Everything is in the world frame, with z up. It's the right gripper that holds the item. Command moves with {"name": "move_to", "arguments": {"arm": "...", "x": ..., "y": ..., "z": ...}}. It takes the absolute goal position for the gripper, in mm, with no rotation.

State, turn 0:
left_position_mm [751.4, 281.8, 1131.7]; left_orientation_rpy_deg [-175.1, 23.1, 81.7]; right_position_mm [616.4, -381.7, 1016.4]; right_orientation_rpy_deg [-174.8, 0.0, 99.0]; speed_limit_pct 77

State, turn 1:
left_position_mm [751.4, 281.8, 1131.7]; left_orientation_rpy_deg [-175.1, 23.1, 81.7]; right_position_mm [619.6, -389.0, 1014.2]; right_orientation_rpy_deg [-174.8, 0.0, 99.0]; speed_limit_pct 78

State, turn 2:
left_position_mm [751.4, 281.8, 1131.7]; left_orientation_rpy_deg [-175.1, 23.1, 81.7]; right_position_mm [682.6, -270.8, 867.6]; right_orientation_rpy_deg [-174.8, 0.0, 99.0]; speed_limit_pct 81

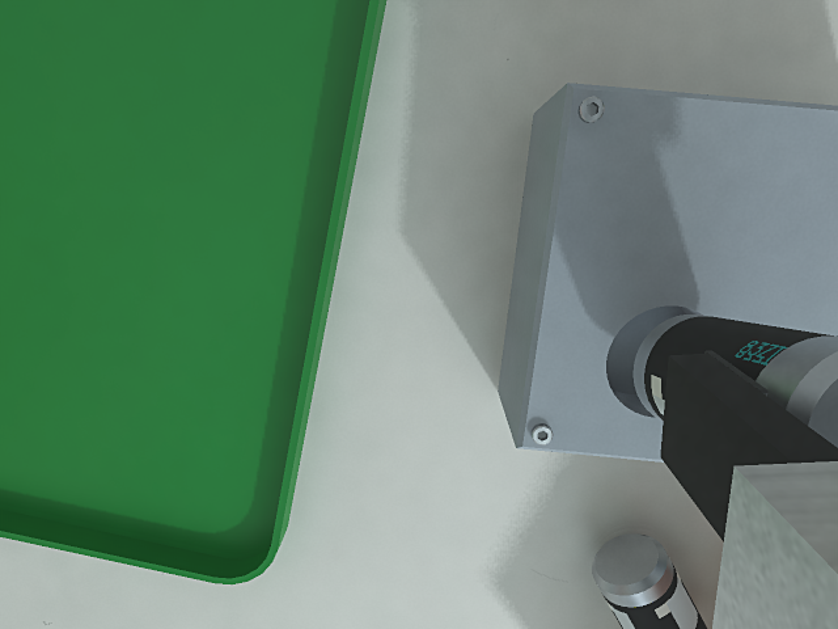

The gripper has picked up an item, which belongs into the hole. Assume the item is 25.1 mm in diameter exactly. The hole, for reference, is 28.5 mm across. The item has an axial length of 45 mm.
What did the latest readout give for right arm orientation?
[-174.8, 0.0, 99.0]
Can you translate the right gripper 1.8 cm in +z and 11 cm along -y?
{"name": "move_to", "arguments": {"arm": "right", "x": 682.6, "y": -380.8, "z": 885.6}}
